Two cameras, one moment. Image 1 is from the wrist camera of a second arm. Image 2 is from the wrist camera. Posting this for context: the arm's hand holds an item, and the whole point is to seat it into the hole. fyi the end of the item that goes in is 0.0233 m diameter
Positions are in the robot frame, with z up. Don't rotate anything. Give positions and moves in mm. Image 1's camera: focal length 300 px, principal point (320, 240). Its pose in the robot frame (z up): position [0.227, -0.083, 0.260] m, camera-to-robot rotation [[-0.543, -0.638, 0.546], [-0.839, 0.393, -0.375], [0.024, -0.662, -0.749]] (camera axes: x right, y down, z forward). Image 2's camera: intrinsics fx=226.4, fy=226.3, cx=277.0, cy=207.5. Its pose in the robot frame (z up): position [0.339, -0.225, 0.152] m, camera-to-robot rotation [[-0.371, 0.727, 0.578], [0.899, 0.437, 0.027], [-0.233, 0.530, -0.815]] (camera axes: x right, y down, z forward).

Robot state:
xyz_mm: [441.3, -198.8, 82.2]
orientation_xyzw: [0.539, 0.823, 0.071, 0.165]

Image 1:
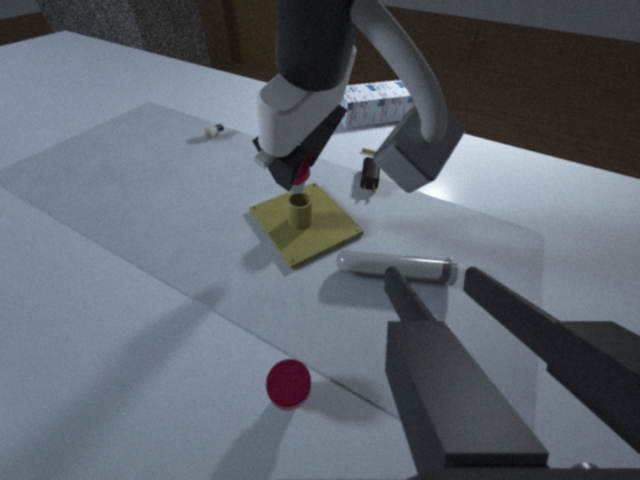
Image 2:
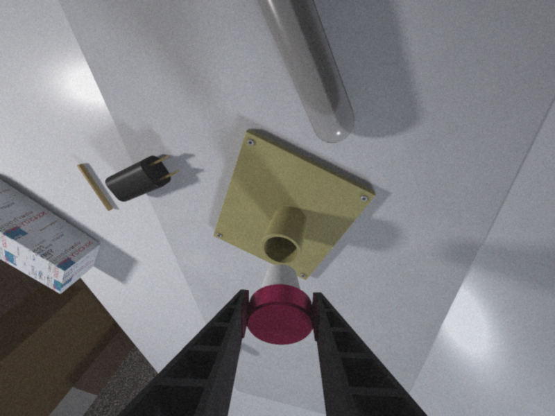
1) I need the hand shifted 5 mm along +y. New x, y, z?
[441.3, -193.8, 82.2]
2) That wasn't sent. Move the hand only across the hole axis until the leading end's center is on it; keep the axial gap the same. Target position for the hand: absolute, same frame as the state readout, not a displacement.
[443.4, -203.7, 82.2]
